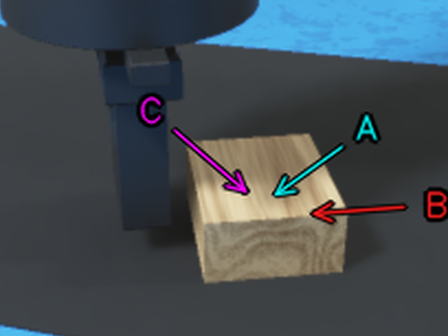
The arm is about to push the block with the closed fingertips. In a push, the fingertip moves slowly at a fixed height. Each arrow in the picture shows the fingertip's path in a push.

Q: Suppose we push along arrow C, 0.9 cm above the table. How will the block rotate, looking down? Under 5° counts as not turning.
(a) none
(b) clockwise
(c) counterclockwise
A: a
